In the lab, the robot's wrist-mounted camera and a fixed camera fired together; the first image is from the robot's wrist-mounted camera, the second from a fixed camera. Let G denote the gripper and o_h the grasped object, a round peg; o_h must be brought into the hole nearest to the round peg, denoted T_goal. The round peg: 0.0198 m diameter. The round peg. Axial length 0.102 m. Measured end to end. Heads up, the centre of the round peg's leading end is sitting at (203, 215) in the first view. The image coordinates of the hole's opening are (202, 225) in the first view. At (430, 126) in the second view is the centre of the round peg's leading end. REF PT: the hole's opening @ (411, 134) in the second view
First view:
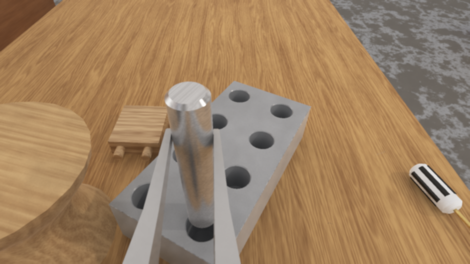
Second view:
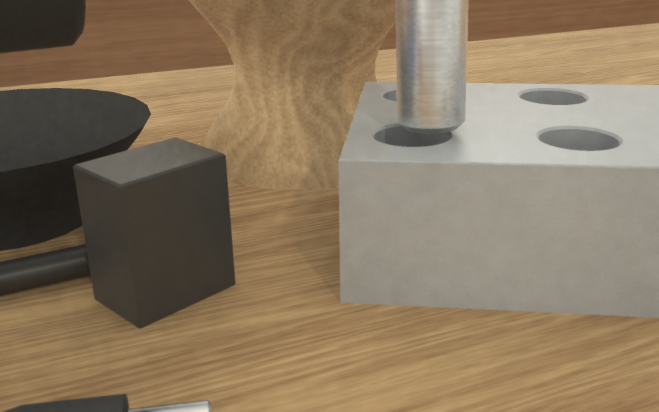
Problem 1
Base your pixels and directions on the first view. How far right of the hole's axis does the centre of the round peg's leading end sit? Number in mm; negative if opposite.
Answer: 1
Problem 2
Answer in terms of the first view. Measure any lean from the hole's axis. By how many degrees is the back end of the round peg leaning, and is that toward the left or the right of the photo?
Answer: 1.8°, toward the left.
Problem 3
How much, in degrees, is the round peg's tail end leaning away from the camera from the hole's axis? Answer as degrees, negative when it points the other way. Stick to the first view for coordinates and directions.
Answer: -0.7
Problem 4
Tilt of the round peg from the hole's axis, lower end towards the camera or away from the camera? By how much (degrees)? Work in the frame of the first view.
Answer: 0.7° away
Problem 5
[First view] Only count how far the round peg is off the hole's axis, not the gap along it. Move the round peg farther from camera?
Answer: No
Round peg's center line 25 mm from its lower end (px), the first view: (200, 194)
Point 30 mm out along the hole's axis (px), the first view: (200, 199)
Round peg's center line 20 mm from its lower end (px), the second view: (431, 57)
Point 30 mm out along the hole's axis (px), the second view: (414, 28)
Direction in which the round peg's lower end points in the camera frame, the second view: [0.04, 0.93, 0.37]
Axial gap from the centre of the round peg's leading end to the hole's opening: 2 mm
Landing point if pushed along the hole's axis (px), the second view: (430, 131)
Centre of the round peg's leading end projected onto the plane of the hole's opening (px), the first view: (203, 216)
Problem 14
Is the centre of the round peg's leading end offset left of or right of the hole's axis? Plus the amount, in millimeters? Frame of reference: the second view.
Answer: 5 mm right
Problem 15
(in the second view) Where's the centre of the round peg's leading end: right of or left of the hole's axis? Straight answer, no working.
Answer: Right
